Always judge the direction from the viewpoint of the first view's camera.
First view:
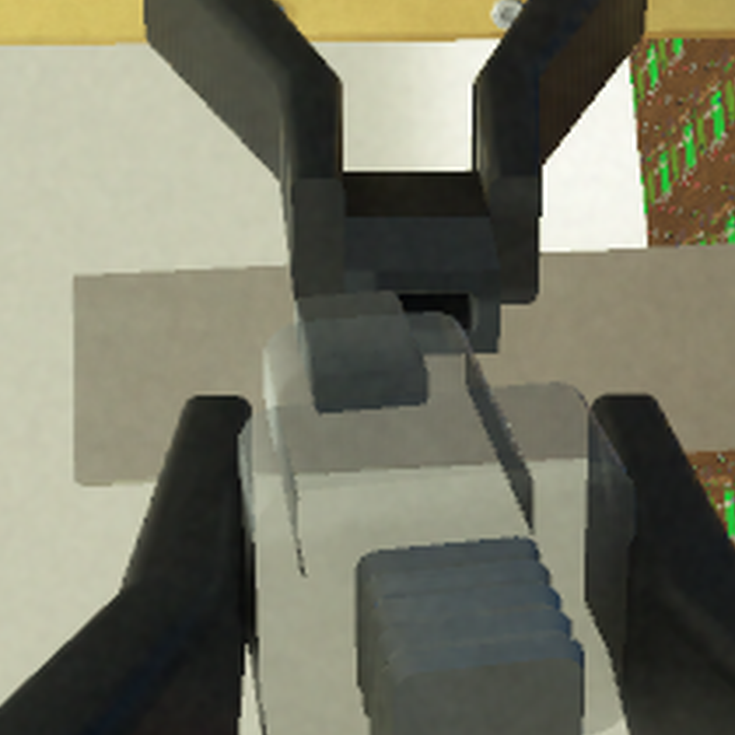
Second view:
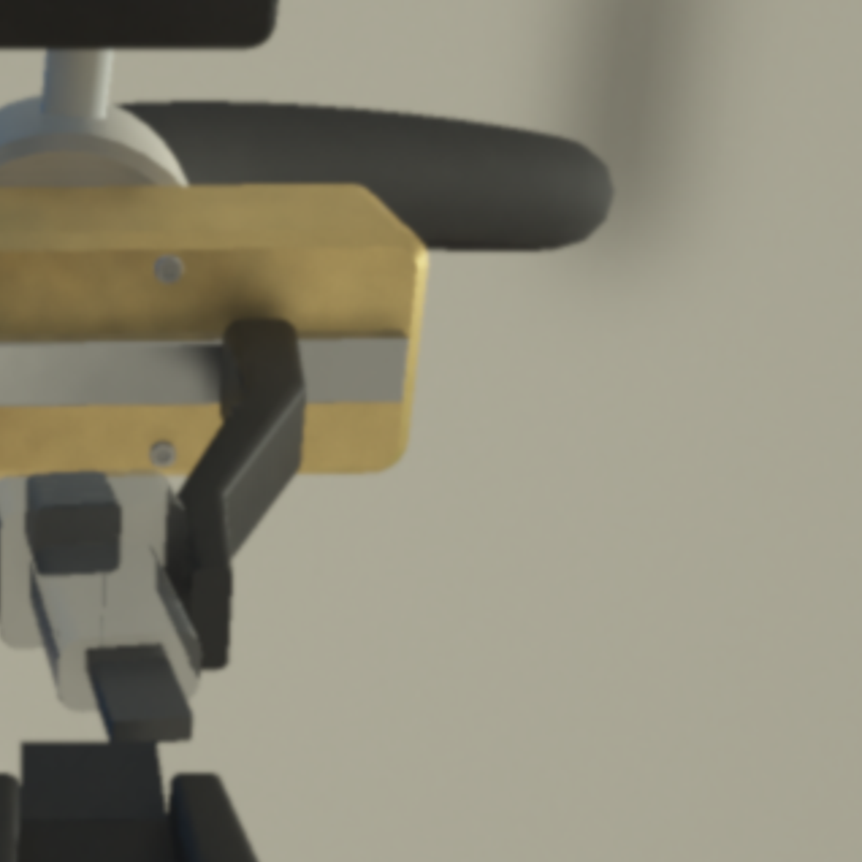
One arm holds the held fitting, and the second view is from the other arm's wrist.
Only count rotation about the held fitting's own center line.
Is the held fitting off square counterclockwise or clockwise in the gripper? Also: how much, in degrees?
1° counterclockwise
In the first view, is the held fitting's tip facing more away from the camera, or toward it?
Away
